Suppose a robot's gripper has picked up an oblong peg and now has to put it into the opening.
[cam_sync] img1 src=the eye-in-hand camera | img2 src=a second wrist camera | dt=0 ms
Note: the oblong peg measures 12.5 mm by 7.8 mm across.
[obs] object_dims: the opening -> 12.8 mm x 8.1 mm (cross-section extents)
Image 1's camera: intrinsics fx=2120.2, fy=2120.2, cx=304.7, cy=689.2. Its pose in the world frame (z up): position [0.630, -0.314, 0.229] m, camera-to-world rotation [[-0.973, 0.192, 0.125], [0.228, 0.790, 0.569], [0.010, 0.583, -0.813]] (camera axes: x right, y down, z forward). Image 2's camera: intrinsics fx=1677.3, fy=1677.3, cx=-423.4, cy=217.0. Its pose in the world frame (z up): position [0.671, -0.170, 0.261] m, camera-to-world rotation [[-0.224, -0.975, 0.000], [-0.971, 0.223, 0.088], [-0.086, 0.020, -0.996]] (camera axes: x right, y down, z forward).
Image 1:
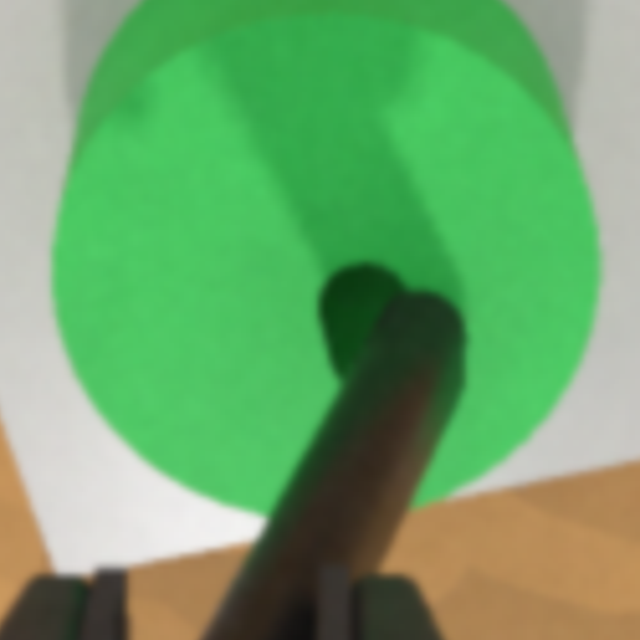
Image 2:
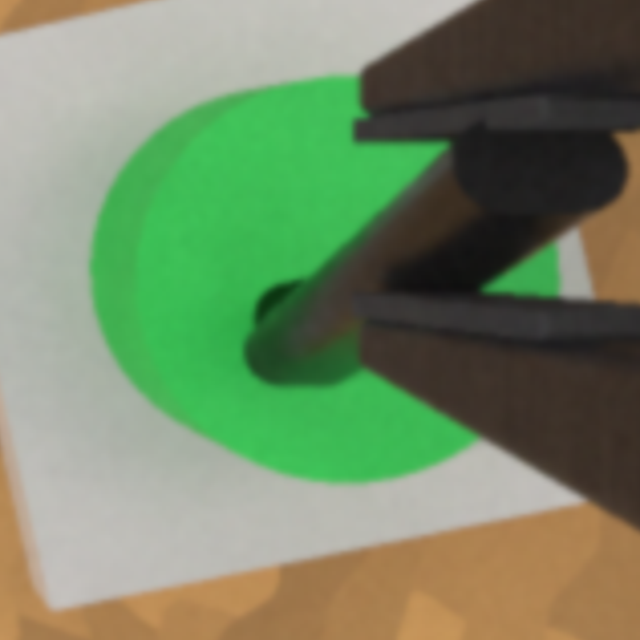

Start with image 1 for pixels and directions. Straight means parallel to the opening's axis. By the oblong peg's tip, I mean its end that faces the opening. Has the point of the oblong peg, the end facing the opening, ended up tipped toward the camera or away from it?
Toward the camera

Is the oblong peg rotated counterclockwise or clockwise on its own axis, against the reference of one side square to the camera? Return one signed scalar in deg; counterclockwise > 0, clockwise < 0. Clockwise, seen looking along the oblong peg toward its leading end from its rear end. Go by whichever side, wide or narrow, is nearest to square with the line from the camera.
22

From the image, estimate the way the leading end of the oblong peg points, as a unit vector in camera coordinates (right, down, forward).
[0.29, -0.61, 0.74]

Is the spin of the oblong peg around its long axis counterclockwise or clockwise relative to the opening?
Clockwise

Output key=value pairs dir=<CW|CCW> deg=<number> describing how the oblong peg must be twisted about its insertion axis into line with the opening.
dir=CCW deg=13

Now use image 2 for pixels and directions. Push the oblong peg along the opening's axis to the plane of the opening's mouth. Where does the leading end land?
[295, 352]

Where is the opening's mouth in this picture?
[309, 312]

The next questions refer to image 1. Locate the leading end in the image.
[422, 353]

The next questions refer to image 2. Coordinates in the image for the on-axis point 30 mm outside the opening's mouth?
[418, 336]

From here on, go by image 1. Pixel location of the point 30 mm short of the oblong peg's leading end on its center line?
[323, 547]

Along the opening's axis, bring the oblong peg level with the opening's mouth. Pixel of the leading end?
[421, 345]

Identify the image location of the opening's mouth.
[369, 329]

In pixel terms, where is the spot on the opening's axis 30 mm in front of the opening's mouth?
[383, 507]

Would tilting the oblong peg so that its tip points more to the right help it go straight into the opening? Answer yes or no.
no

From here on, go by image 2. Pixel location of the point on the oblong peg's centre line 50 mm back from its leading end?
[453, 232]

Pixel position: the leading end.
[300, 353]
